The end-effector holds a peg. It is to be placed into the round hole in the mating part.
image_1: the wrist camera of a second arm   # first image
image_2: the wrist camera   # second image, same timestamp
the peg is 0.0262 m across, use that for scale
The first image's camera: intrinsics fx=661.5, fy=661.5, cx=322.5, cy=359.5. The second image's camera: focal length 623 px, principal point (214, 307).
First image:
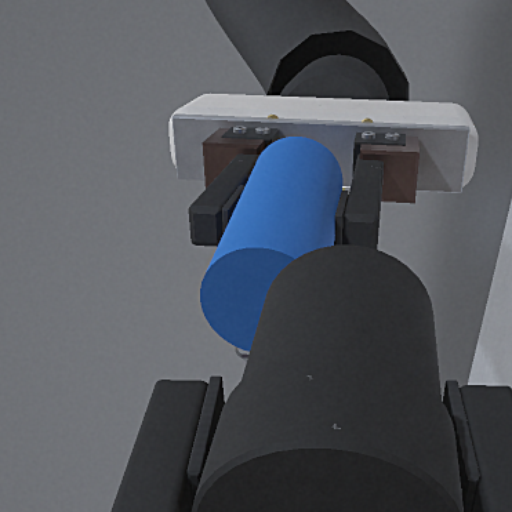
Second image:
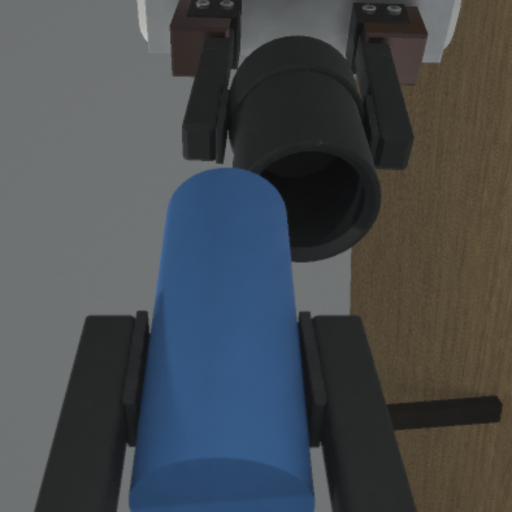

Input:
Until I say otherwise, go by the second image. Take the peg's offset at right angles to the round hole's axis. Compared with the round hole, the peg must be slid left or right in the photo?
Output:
Right
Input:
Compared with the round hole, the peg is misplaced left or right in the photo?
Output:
Left
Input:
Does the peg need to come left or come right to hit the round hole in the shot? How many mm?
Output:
Right, 18 mm
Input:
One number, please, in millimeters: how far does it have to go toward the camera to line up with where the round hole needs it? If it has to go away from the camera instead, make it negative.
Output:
-4 mm
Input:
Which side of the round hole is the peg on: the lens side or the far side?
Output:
the lens side
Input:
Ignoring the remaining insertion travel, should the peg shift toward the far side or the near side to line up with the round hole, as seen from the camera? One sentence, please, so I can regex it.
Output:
It should shift toward the far side.
